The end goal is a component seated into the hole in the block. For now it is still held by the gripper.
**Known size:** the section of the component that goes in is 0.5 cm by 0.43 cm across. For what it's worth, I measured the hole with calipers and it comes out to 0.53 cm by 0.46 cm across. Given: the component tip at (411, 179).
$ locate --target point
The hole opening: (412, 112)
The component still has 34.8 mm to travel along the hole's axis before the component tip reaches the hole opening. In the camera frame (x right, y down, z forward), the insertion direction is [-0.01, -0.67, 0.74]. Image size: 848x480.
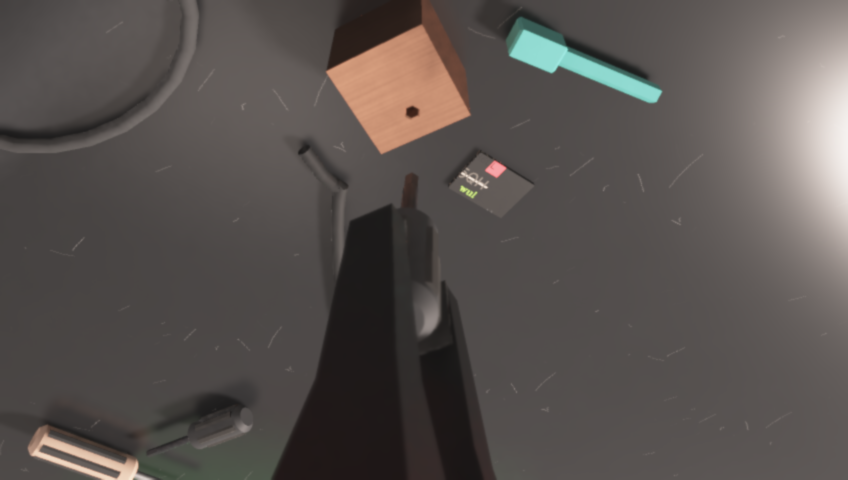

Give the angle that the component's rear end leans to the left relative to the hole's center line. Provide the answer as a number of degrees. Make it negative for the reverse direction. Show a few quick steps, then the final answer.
Tip at (411, 179)
30 mm back along its center line: (408, 216)
If it were straight, that would be at (411, 240)
The difference has a component of 3.3 px to the left
At about 3.4 px/mm, that's 3.3 / 3.4 = 1.0 mm
Its rear end leans asin(1.0 / 30) = 2° that way, so its tip points to the right
Final answer: 2
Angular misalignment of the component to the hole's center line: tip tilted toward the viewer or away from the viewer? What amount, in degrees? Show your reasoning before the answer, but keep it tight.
If it were straight, the component would be seen about 37° from end-on
It's seen about 21° from end-on
Its rear end leans 37 - 21 = 16° toward the viewer, so its tip points away from the viewer
Final answer: away, 16 degrees
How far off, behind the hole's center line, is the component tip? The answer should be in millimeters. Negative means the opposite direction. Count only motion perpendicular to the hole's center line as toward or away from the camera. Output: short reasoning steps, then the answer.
Tip at (411, 179), hole at (412, 112)
Gap along the axis ≈ 34.8 mm
Pushed straight in, it lands at (412, 122)
Its miss has a component of 9.2 px away from the viewer
Scale that way ≈ 2.35 px/mm
Offset = 9.2 / 2.35 = 3.9 mm
Final answer: 3.9
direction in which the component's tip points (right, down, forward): [0.02, -0.44, 0.90]
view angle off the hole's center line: 31 degrees
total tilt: 16 degrees
